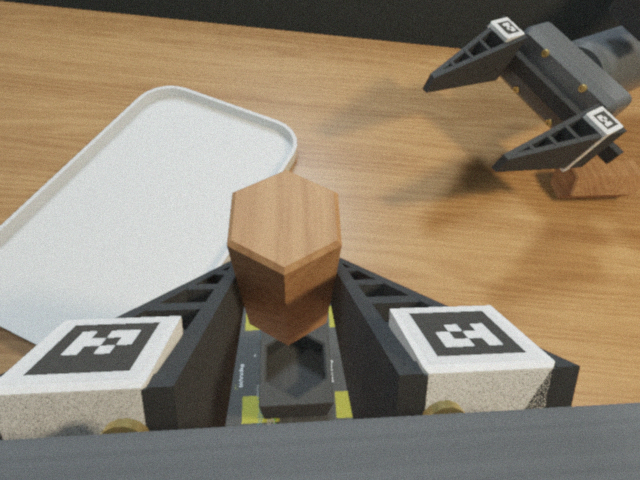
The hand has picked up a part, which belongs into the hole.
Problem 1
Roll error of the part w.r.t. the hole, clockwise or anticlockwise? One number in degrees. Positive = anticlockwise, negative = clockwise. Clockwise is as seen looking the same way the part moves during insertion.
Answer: -1
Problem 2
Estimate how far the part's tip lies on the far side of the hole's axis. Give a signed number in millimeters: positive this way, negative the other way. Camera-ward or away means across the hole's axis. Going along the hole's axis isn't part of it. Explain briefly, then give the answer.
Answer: Leading end at [288, 303], hole at [295, 362]
Gap along the axis ≈ 56.9 mm
Pushed straight in, it lands at [289, 349]
Its miss has a component of 12.6 px further from the camera
Scale that way ≈ 2.12 px/mm
Offset = 12.6 / 2.12 = 5.9 mm
So: +5.9
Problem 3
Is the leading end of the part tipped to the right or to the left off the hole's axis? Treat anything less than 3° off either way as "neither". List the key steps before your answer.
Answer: Leading end at [288, 303]
50 mm back along its center line: [285, 225]
If it were straight, that would be at [287, 226]
The difference has a component of 1.7 px to the left
At about 4.08 px/mm, that's 1.7 / 4.08 = 0.4 mm
Its tail end leans asin(0.4 / 50) = 0° that way
So: neither
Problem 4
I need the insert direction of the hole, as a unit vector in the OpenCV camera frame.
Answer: [-0.06, 0.52, 0.85]
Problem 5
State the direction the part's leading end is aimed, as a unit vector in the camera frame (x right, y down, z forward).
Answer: [-0.06, 0.52, 0.85]
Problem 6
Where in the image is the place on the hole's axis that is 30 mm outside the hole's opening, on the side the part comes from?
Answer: [296, 343]
